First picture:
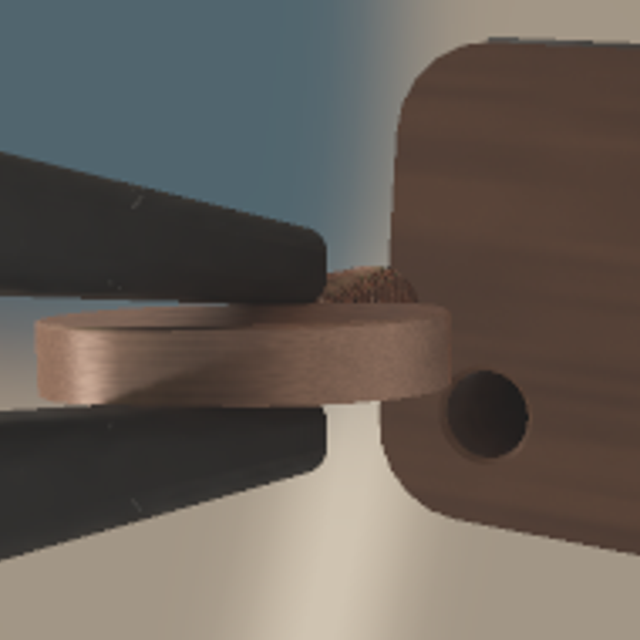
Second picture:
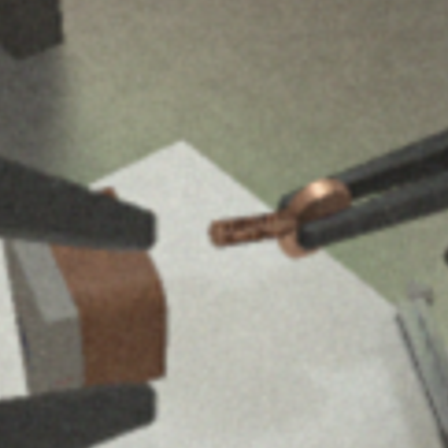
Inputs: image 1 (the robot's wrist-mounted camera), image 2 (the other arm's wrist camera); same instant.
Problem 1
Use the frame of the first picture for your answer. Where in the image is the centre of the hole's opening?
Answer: (484, 415)
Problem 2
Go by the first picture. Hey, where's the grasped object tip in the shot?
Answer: (376, 311)
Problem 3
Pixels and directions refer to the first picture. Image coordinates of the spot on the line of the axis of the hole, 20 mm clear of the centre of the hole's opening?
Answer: (413, 444)
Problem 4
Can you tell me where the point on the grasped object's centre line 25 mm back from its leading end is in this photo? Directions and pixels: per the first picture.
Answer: (302, 332)
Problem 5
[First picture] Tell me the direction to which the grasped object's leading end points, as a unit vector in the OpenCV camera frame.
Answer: [0.30, -0.09, 0.95]
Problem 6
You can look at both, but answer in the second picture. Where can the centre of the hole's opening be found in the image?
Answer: (152, 290)
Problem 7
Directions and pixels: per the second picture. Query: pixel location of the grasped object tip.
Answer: (214, 234)
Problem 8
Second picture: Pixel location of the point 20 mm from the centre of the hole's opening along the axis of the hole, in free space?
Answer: (208, 274)
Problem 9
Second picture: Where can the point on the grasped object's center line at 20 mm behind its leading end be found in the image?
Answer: (263, 227)
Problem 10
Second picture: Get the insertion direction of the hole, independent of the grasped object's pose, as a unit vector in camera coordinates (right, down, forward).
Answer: [-0.93, 0.27, -0.25]
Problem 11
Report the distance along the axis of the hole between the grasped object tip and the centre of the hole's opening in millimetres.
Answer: 28.9 mm
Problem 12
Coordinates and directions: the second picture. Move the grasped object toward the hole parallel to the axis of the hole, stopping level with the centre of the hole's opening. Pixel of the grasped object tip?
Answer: (135, 256)
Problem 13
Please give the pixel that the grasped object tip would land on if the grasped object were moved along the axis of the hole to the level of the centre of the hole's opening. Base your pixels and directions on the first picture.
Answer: (485, 286)
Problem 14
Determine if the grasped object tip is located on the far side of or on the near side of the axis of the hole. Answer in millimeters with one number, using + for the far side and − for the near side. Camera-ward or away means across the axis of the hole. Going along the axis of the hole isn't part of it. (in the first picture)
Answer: -5.3
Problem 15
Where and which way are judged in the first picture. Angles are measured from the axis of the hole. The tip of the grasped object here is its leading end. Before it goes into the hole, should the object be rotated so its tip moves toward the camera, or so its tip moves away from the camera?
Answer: It should be rotated so its tip moves toward the camera.
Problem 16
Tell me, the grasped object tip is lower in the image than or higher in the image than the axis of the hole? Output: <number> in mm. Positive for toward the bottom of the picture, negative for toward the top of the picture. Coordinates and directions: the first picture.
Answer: -14.9
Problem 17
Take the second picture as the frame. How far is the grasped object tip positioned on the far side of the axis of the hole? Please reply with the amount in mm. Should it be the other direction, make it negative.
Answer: +9.9
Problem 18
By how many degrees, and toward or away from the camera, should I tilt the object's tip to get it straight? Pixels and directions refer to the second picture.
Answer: 10 degrees, away from the camera.
